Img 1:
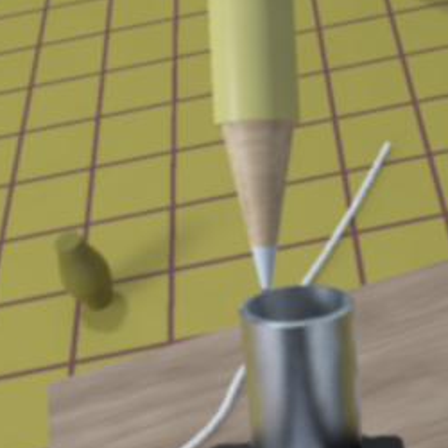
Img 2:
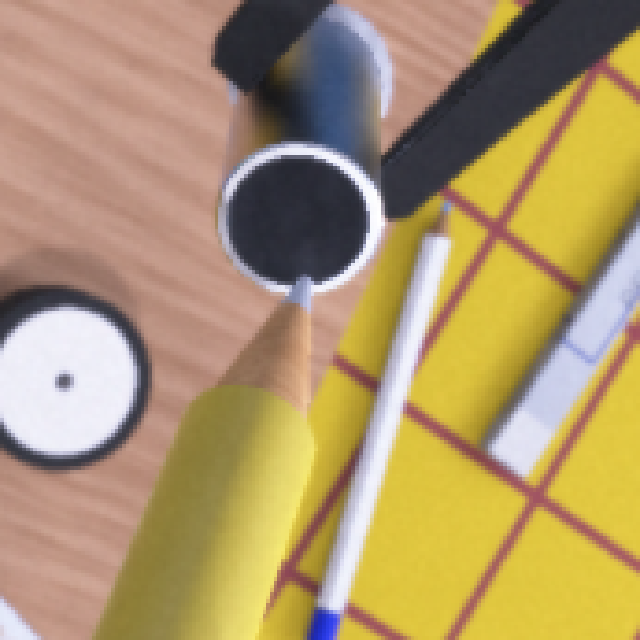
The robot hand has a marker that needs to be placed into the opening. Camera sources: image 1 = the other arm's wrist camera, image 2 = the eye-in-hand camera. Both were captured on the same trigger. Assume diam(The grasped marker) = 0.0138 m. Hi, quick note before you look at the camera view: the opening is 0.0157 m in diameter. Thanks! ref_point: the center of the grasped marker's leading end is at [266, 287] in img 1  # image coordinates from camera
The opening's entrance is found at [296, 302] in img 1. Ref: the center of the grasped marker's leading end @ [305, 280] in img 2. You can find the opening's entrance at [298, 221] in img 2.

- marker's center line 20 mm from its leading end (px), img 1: [260, 164]
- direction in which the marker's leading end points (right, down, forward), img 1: [0.05, 1.00, -0.01]
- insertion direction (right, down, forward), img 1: [0.05, 0.96, 0.27]
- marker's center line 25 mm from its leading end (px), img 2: [251, 428]
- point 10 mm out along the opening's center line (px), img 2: [294, 259]
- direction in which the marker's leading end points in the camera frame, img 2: [0.21, -0.62, 0.76]
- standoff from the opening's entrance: 1.3 mm
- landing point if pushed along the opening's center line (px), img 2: [306, 276]
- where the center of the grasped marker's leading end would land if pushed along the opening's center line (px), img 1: [267, 295]
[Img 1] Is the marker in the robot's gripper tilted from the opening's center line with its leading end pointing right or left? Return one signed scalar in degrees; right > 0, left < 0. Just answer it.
-2
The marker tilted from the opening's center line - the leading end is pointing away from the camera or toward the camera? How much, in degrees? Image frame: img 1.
16 deg toward
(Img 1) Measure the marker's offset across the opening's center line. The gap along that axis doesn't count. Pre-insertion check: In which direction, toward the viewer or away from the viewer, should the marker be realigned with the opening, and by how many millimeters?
Toward the viewer, 4.7 mm
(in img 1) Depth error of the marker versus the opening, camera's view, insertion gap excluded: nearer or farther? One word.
farther
